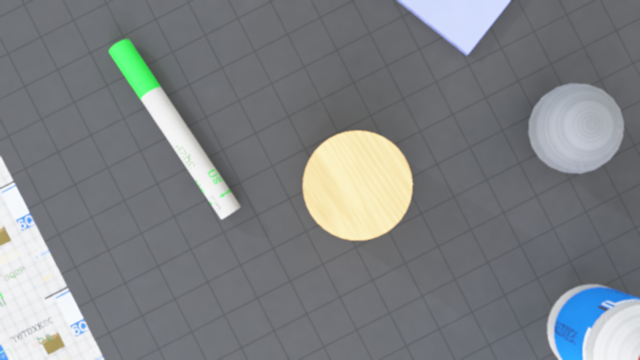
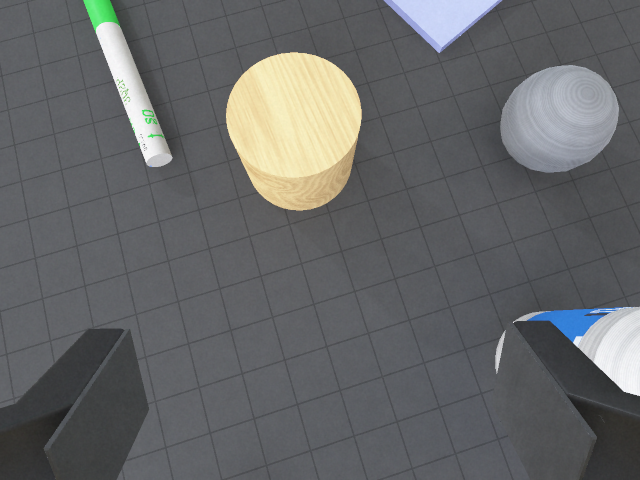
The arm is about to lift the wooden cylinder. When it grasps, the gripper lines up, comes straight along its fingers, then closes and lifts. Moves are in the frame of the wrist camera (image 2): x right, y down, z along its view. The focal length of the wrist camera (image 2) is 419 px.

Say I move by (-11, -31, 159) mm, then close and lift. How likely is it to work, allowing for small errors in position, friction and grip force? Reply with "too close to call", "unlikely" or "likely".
unlikely

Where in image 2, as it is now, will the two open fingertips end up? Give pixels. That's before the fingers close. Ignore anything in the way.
(237, 234) and (365, 231)

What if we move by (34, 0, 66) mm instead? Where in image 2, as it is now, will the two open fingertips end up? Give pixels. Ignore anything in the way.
(307, 315) and (513, 311)

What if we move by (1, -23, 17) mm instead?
(171, 258) and (473, 253)

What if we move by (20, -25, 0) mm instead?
(233, 250) and (591, 243)

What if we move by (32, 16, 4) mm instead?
(291, 436) and (635, 429)

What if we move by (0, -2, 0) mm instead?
(140, 362) and (498, 356)

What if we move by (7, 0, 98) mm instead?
(249, 302) and (419, 298)

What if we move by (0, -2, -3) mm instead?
(134, 365) and (504, 358)

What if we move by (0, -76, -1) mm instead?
(138, 7) and (500, 2)
